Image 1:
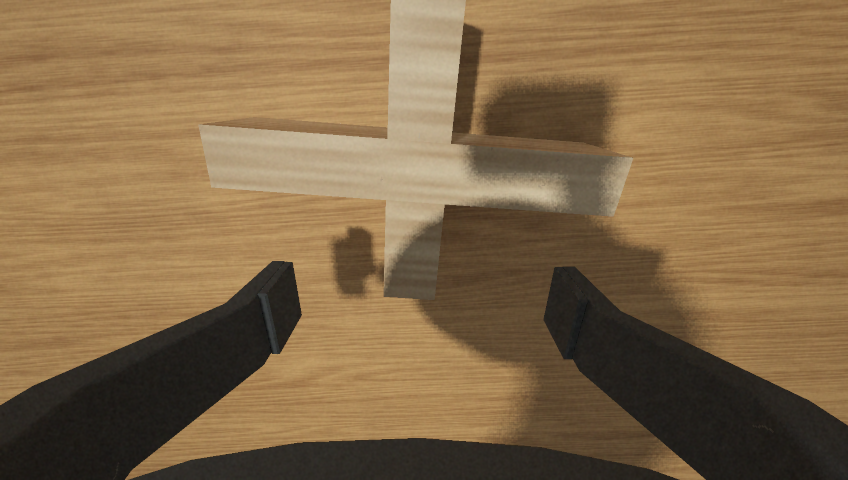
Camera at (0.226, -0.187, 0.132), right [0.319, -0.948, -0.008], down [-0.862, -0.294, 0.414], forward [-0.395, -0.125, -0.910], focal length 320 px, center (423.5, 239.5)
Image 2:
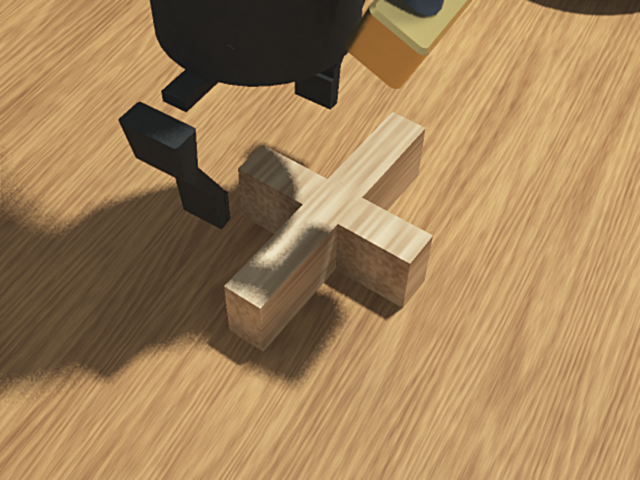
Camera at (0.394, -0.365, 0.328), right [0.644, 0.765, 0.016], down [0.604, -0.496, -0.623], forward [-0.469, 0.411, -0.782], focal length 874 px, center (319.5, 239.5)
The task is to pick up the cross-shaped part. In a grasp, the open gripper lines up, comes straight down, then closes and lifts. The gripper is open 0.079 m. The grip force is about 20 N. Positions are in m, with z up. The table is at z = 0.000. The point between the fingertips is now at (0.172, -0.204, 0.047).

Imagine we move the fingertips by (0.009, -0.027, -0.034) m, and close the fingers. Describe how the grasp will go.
A finger hits the cross-shaped part on the way in.

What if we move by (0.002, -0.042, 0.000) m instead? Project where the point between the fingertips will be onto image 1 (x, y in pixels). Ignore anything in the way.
(545, 322)

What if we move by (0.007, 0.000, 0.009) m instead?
(430, 290)

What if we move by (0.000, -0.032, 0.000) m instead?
(516, 318)

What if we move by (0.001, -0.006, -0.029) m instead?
(439, 252)

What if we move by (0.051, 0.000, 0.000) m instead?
(486, 131)
